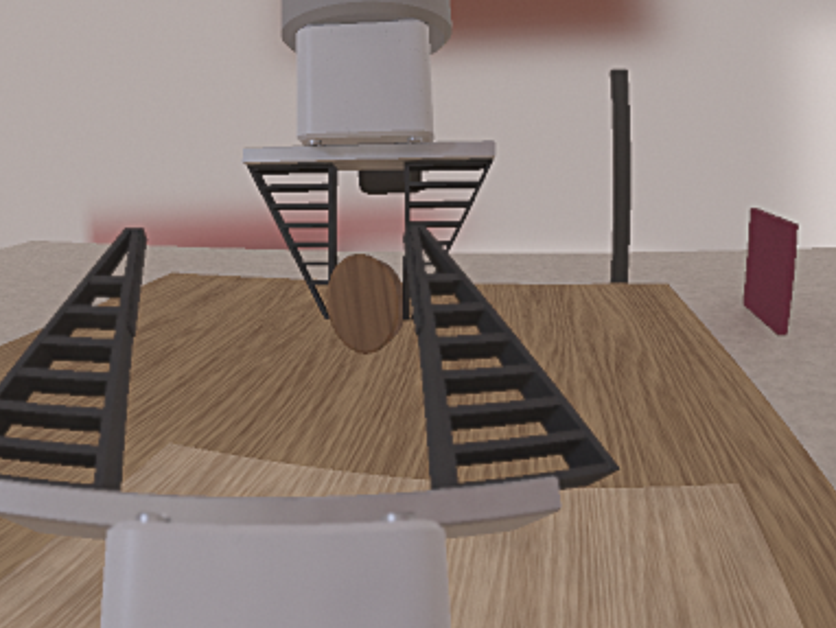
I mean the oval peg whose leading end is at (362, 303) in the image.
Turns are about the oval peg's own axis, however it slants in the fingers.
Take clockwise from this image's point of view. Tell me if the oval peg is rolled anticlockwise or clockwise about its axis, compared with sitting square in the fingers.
anticlockwise

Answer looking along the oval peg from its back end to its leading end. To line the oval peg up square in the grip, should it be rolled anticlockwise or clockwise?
anticlockwise

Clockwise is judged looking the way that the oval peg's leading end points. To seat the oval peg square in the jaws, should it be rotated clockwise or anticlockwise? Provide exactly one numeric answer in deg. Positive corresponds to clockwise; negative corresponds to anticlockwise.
-9

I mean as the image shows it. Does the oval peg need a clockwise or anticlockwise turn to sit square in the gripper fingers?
clockwise
